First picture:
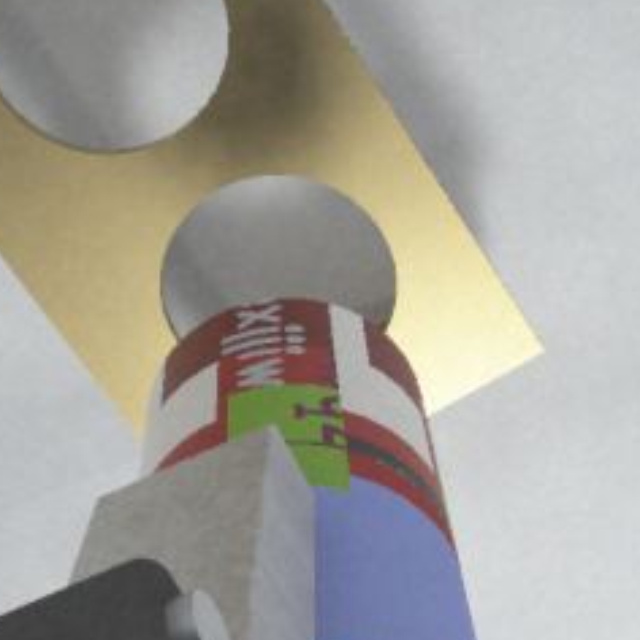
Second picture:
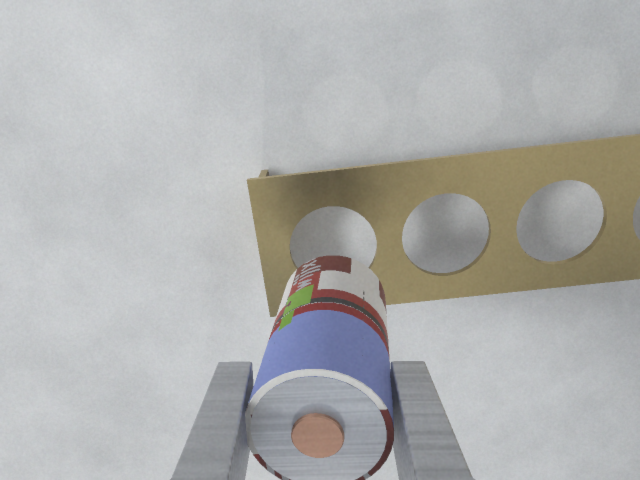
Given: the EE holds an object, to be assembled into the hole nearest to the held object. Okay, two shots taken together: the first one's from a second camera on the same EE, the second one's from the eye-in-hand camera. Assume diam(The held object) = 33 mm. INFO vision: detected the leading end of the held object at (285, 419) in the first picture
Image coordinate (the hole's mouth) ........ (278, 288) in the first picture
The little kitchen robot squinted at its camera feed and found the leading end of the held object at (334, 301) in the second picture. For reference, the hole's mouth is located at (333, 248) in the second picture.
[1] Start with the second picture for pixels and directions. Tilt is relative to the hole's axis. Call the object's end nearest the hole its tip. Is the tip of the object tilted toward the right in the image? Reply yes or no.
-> yes

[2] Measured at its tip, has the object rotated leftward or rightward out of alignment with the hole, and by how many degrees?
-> Rightward, 4.8°

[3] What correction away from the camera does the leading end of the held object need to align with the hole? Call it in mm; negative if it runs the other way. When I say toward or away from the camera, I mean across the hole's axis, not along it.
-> -1

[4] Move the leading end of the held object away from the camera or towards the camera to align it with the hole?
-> towards
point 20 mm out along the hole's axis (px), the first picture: (275, 344)
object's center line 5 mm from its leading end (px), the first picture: (286, 442)
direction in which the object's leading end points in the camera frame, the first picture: [-0.04, -0.43, 0.90]
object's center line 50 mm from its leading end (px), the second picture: (321, 401)
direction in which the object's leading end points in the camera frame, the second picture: [0.08, -0.36, 0.93]
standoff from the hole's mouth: 42 mm
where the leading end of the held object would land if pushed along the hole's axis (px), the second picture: (331, 251)
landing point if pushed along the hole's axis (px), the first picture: (289, 287)

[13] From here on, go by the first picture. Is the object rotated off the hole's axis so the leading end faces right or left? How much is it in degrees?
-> left, 2.4°
